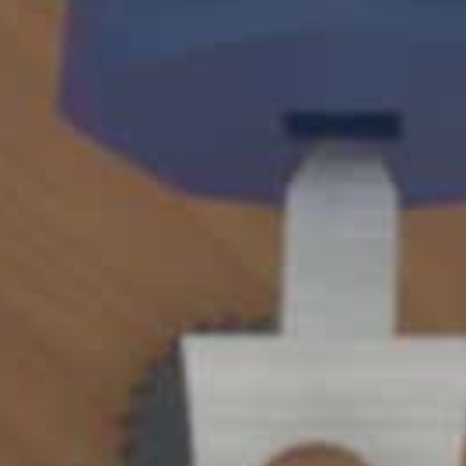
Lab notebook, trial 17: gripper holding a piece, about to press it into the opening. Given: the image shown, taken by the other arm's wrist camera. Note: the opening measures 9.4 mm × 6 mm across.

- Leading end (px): [345, 142]
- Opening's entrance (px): [342, 127]
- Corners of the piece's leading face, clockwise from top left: [320, 139], [369, 139], [371, 146], [322, 146]
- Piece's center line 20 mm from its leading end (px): [337, 390]
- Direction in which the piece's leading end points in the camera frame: [0.01, -0.95, 0.33]
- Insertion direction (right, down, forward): [0.00, -0.90, 0.44]
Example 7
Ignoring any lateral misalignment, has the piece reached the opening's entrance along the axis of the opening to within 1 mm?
Yes
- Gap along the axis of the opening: 0.3 mm
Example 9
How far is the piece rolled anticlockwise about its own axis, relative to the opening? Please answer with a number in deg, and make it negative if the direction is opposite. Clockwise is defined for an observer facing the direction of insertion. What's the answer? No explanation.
0
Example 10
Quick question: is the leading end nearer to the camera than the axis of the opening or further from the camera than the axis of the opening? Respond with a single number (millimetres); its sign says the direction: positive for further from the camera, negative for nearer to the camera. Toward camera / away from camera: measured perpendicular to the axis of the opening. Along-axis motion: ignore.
2.6
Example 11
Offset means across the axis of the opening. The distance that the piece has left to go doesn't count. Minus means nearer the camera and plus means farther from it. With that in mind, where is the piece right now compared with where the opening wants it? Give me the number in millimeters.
+2.6 mm
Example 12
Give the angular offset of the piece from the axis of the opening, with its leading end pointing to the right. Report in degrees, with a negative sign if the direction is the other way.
0
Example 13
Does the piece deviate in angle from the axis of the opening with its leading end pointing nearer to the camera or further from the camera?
Nearer
